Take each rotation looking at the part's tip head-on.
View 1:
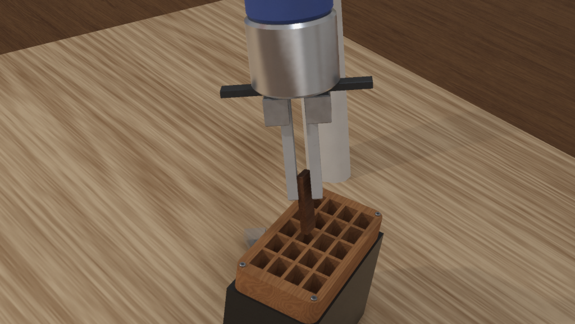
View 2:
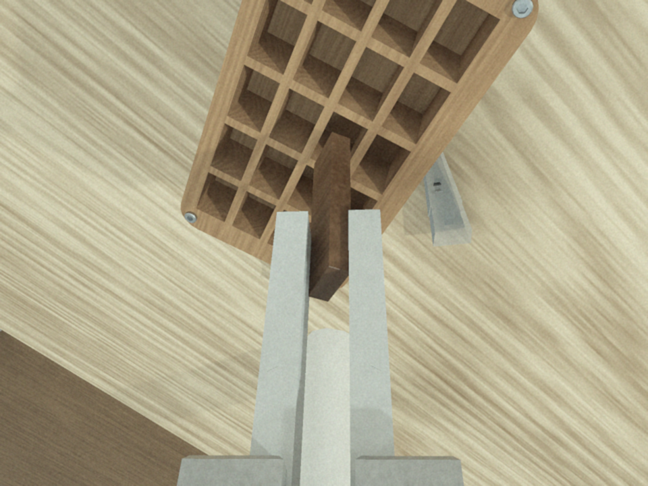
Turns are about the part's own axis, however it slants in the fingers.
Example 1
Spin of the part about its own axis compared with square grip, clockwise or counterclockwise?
Counterclockwise
